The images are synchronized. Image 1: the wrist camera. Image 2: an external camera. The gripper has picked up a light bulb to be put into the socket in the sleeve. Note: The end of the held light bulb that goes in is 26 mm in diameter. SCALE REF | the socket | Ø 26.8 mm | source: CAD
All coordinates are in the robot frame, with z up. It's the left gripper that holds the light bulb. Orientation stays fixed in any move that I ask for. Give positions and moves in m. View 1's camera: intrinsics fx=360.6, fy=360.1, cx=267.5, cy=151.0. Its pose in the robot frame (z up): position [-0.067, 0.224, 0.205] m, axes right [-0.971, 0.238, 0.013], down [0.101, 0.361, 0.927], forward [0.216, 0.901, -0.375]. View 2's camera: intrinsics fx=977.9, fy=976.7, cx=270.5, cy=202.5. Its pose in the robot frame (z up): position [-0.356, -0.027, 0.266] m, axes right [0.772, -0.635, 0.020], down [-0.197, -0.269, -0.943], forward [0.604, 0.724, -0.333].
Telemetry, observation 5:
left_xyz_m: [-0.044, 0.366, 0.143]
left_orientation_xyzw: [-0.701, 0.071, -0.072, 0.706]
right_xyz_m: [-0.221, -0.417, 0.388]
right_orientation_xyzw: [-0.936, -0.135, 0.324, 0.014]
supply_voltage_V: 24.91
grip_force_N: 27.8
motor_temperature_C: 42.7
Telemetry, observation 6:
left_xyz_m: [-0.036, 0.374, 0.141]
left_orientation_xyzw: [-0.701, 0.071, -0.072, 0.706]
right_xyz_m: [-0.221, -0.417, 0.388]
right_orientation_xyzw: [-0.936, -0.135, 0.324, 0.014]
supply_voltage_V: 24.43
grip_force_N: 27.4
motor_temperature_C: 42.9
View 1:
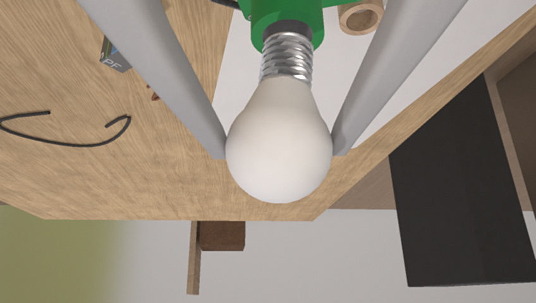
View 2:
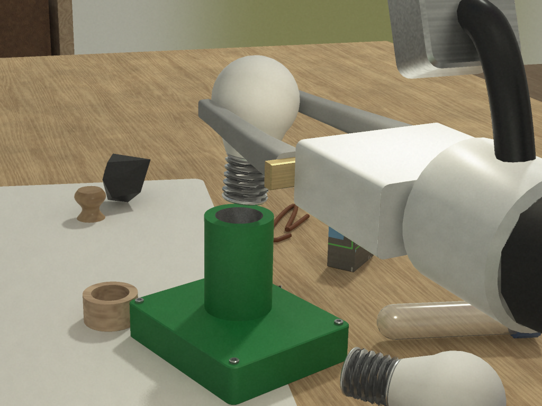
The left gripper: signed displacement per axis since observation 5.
[0.008, 0.008, -0.002]
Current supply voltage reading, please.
24.43 V
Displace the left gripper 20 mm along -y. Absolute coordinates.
[-0.036, 0.354, 0.141]
